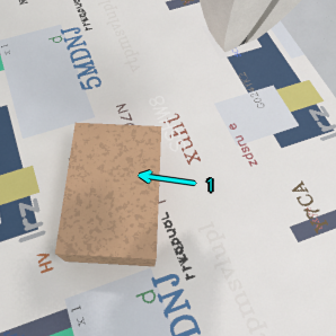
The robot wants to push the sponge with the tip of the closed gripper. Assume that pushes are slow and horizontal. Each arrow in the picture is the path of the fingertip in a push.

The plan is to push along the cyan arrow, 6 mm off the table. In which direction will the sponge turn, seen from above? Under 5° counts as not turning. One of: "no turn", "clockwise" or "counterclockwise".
counterclockwise

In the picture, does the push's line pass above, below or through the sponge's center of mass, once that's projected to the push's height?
Above it

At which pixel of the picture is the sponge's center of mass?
(114, 193)

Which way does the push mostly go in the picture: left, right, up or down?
left

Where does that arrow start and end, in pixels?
From (194, 183) to (140, 175)
